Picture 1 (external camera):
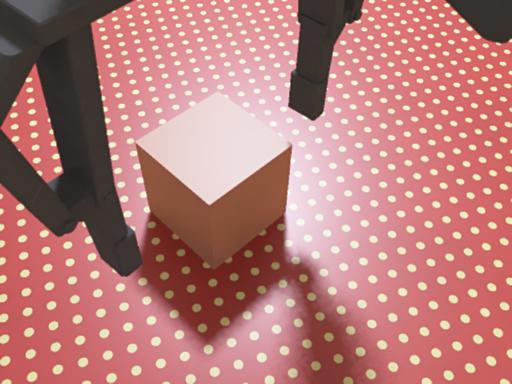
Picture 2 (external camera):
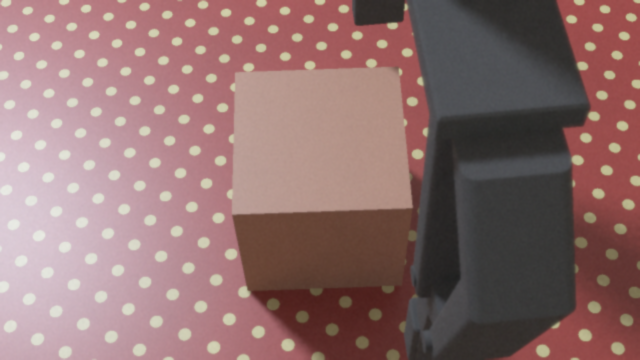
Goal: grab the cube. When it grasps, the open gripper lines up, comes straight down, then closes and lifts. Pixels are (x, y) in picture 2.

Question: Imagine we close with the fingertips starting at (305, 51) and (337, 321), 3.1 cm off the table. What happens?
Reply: It's held firmly, and lifts cleanly.
